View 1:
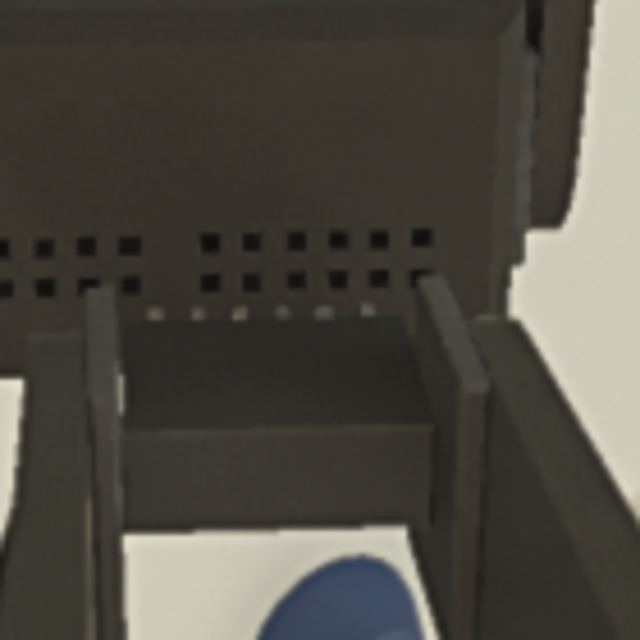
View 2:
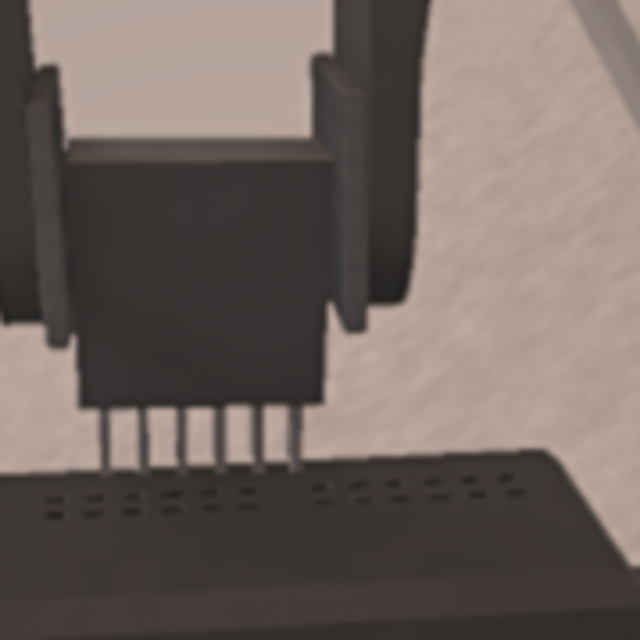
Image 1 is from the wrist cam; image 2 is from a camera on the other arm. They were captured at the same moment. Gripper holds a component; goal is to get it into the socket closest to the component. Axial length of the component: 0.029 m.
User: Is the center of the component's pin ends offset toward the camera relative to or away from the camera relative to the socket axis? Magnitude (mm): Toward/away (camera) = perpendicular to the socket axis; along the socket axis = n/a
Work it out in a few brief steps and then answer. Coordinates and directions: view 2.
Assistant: View 2: leading end at (200, 463), socket at (152, 501)
View 1: leading end at (261, 332), socket at (315, 262)
Let g be the gap along the axis, d the offset away from view 2's camera, and s the offset to the right in view 2
s ≈ 4.5 mm
In view 2 it looks 3.3 mm out along the axis: 0.92 g + 0.4 d - 0.01 s = 3.3
In view 1 it looks 4.4 mm out along the axis: 0.37 g + 0.9 d - 0.25 s = 4.4
Solving: g = 1.2 mm, d = 5.7 mm
Answer: Away, 5.7 mm
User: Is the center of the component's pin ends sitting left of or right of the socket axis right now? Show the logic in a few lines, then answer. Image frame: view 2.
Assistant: Leading end at (200, 463), socket at (152, 501)
Gap along the axis ≈ 1.1 mm
Pushed straight in, it lands at (200, 474)
Its miss has a component of 49.3 px right
Scale that way ≈ 10.89 px/mm
Offset = 49.3 / 10.89 = 4.5 mm
Answer: Right
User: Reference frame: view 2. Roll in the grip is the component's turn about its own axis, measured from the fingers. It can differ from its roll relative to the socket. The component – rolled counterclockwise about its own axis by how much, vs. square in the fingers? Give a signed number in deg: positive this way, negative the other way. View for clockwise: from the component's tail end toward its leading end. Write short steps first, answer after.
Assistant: Across its leading end, its midline runs from (100, 465) to (299, 461)
Square in the fingers, that would run from (100, 465) to (299, 461)
So it's rolled about 0°
Answer: 0
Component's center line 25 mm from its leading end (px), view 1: (275, 457)
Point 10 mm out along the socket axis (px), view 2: (146, 396)
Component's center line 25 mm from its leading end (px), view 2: (198, 195)
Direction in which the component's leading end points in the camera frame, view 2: [-0.02, 0.87, 0.49]
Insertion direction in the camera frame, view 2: [0.02, 0.88, 0.47]
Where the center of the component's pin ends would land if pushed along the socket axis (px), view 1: (260, 327)
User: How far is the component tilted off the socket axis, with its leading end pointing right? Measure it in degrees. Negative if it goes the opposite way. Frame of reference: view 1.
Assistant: 1
